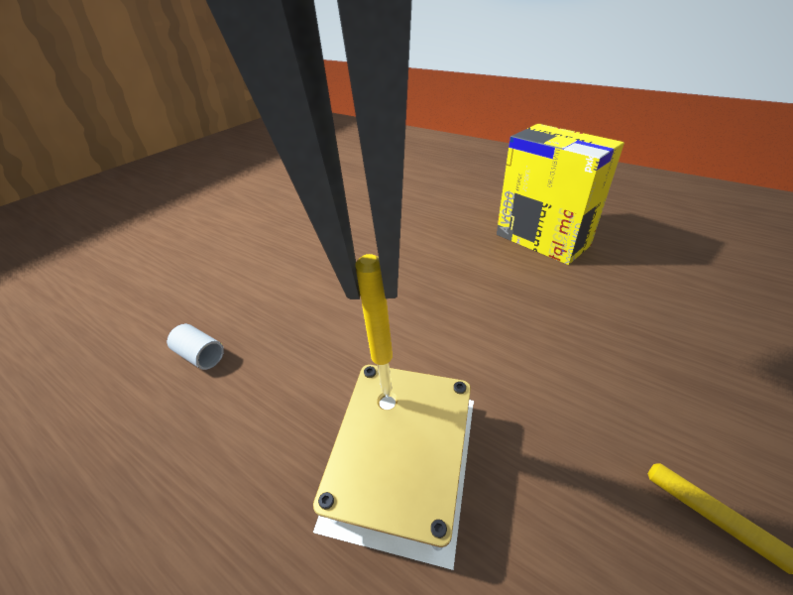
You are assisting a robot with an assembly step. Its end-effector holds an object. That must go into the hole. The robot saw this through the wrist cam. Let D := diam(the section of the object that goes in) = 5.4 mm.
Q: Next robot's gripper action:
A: It's lined up and straight, so guide it straight in.
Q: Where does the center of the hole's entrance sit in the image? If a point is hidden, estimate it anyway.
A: (387, 400)
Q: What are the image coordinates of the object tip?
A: (387, 397)
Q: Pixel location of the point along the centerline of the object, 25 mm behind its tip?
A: (383, 368)
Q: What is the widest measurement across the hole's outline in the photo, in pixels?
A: 16 px
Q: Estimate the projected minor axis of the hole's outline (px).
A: 15 px
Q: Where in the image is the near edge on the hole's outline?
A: (388, 408)
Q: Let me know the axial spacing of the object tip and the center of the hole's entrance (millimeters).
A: 2.1 mm
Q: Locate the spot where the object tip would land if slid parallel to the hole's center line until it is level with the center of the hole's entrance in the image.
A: (388, 399)
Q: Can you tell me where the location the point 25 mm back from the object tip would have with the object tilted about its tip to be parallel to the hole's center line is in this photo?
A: (383, 368)
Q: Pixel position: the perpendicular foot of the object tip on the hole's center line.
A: (387, 398)
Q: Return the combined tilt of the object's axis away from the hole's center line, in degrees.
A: 0.0°
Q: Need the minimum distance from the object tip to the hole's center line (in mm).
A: 0.9 mm
